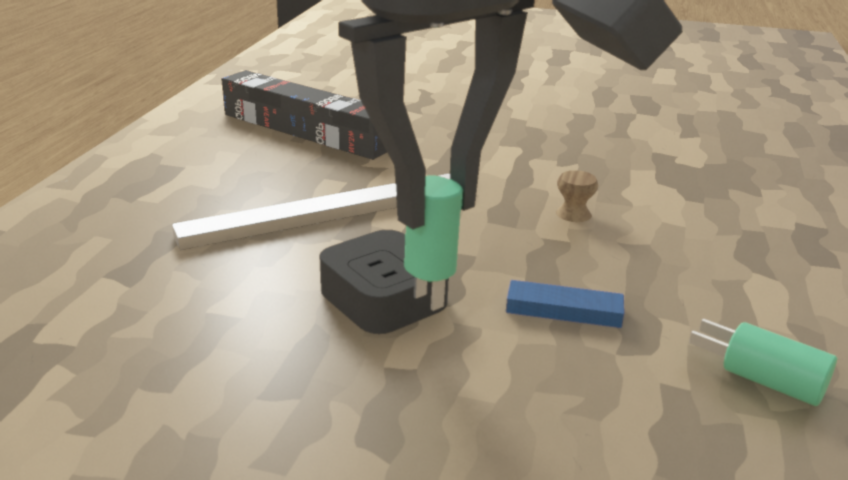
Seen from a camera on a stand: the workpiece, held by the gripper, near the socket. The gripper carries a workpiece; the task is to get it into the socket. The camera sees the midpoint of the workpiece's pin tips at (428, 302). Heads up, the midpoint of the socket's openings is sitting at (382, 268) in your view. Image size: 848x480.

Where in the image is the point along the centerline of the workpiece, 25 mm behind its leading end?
(431, 255)

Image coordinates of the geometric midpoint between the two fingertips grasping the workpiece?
(436, 213)

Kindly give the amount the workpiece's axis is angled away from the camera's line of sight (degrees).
57.5

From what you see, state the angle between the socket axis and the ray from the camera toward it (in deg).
58.8

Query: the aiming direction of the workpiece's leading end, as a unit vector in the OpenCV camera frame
[-0.05, 0.88, 0.47]

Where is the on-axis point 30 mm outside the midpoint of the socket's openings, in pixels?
(382, 215)

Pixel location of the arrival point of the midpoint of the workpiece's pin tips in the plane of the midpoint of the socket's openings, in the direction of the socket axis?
(428, 302)

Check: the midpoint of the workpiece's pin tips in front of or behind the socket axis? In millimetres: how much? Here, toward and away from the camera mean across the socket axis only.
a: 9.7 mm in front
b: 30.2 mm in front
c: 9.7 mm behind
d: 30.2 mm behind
b

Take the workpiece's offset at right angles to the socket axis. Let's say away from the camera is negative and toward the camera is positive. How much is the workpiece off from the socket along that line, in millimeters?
+30.2 mm

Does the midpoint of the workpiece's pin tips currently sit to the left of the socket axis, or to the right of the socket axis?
Right
